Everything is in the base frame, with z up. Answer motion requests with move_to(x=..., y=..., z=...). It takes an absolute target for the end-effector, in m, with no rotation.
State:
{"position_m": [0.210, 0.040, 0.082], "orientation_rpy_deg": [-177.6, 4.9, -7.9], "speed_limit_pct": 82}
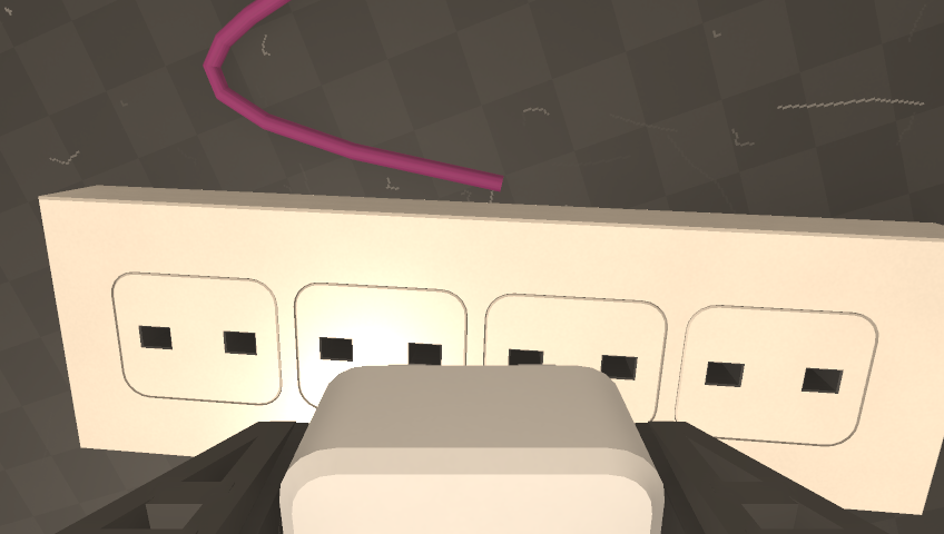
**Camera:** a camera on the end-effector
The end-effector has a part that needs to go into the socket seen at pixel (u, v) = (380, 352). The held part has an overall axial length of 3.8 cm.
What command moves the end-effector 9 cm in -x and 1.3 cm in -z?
move_to(x=0.120, y=0.040, z=0.069)
